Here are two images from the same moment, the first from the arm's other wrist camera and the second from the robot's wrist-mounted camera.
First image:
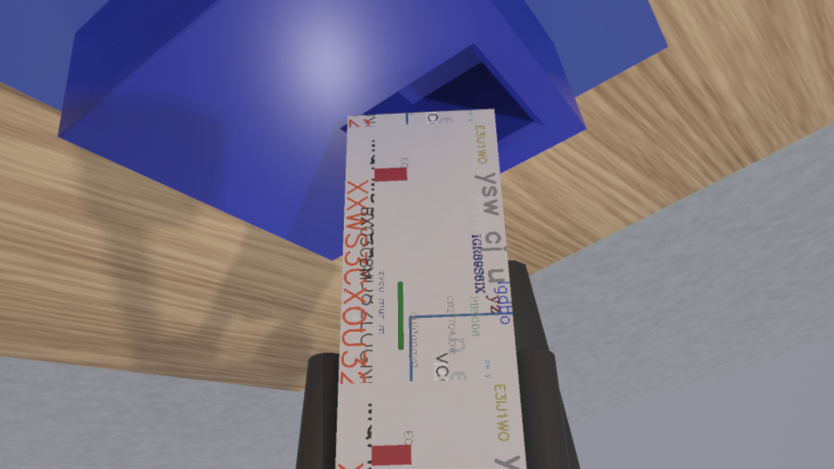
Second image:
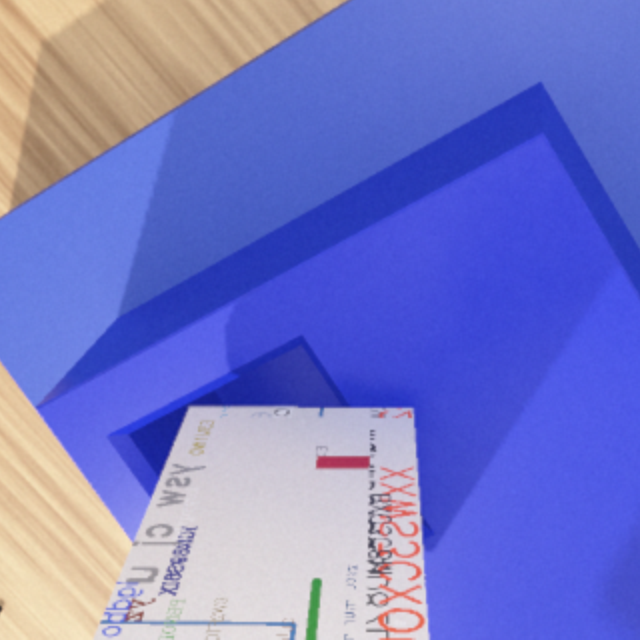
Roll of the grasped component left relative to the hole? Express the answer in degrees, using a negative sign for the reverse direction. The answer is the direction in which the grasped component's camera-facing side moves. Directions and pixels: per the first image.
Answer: -31.5

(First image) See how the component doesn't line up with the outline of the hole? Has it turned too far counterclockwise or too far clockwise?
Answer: clockwise

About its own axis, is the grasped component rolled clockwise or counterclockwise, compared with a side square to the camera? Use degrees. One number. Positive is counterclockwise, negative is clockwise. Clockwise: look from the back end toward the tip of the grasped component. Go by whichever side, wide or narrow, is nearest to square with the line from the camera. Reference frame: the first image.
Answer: 1.7

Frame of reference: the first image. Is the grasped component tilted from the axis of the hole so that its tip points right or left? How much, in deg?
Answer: 8.7° right

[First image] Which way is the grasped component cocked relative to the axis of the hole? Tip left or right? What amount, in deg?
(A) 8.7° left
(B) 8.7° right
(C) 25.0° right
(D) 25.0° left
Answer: B

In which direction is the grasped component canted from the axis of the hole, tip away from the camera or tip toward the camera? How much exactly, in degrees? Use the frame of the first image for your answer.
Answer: 3.6° toward

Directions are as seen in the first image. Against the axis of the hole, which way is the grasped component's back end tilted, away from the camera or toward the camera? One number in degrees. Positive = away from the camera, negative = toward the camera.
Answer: 3.6
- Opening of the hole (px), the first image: [447, 127]
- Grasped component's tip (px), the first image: [424, 152]
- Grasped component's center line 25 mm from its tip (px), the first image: [426, 246]
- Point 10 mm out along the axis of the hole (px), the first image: [455, 160]
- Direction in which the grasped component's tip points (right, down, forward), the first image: [-0.03, -0.91, 0.42]
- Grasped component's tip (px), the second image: [303, 507]
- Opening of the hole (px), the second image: [267, 484]
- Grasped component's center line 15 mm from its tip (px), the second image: [294, 570]
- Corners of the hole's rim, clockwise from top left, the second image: [122, 441], [298, 351], [417, 529], [240, 605]
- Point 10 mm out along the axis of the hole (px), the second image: [250, 525]
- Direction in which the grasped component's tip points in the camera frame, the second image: [0.02, -0.21, 0.98]
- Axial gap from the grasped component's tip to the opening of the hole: 5.7 mm
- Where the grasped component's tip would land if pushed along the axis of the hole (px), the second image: [311, 484]
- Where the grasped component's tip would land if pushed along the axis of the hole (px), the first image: [420, 134]
